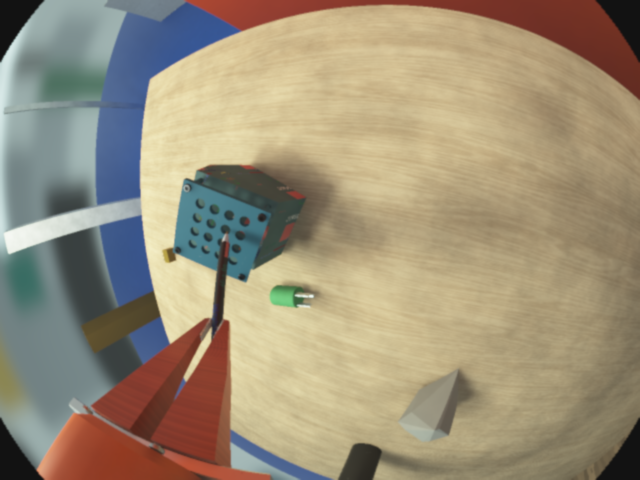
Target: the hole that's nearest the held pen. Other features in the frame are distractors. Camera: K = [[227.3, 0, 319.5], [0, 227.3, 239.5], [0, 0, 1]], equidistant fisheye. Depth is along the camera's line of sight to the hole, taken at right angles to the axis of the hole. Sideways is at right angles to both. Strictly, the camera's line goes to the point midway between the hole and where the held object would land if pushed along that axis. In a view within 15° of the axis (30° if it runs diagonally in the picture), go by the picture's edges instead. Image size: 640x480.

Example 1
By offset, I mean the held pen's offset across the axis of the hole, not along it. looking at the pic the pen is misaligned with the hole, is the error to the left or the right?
to the right
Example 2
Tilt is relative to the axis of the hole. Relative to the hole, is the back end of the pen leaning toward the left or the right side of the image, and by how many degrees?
Toward the right side, 23 degrees
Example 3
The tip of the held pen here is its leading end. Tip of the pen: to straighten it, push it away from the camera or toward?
Away
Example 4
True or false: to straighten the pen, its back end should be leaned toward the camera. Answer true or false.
true
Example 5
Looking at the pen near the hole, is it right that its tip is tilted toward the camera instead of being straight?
Yes
